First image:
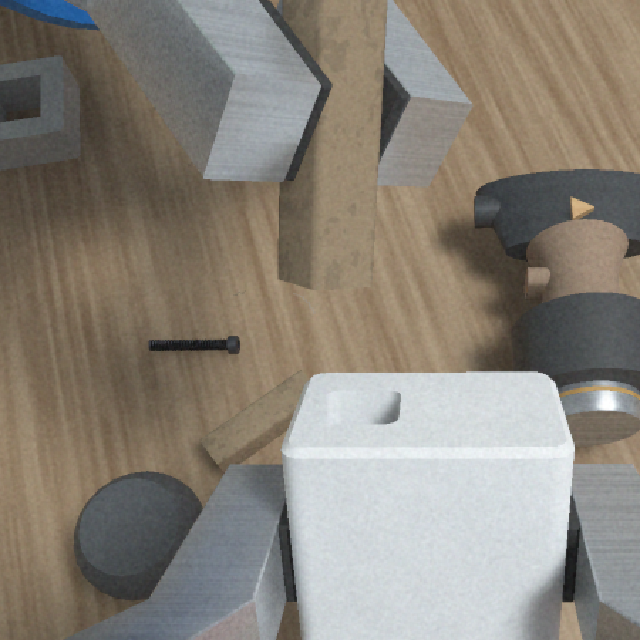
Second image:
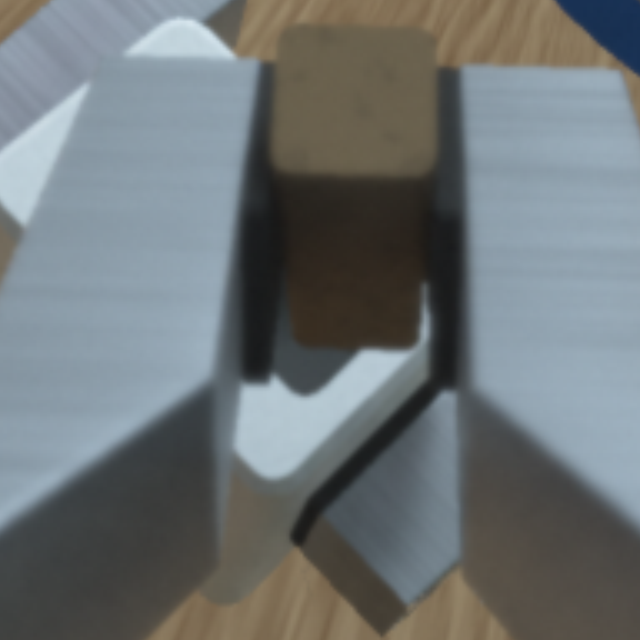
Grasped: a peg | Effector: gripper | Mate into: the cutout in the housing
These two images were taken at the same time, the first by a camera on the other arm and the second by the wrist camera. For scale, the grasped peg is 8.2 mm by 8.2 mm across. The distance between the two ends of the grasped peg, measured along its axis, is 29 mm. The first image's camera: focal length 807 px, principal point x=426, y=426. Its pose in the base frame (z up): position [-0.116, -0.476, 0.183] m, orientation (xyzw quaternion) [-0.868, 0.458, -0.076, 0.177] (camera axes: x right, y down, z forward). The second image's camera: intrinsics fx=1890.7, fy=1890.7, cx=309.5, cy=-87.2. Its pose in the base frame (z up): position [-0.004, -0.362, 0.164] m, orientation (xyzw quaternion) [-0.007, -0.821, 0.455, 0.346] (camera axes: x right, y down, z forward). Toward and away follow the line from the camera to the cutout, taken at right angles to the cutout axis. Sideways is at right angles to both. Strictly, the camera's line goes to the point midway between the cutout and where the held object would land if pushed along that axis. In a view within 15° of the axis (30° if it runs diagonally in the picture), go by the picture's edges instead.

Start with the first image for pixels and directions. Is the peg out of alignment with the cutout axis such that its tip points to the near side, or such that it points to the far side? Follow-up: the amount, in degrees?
Near side, 7 degrees
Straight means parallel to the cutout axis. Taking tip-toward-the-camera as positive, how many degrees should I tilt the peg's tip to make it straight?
-7 degrees
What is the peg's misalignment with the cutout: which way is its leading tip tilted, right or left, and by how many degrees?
Left, 6 degrees
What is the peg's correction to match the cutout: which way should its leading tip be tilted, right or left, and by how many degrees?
Right, 6 degrees
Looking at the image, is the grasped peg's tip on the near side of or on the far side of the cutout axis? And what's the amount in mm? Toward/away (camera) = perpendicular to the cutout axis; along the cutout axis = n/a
Far side, 1.7 mm
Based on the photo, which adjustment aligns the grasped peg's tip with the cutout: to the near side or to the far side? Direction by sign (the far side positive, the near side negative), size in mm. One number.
-1.7
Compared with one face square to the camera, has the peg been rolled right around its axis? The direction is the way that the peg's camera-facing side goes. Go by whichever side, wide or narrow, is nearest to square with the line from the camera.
Yes
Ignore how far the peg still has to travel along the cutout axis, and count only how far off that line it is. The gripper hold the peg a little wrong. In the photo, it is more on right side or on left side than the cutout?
Left side
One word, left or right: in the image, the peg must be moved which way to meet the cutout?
right
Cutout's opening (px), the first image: x=361, y=406
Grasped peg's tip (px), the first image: x=324, y=282
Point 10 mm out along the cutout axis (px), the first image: x=356, y=327
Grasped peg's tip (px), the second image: x=358, y=286
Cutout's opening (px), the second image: x=304, y=314
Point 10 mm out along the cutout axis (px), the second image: x=323, y=263
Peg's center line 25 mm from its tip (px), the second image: x=355, y=131
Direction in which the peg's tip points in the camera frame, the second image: [0.03, 0.50, 0.87]
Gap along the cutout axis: 15.0 mm
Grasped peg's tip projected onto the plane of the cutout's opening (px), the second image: x=326, y=361
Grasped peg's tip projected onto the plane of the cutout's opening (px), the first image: x=333, y=402
